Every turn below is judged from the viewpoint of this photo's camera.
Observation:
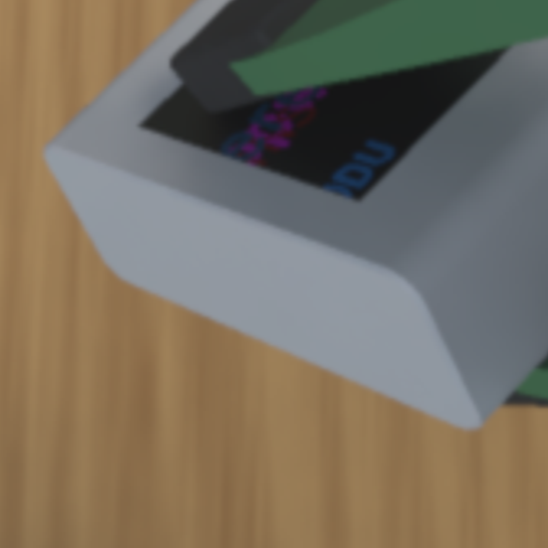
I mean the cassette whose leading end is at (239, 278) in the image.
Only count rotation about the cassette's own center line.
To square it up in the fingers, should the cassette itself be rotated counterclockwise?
Yes
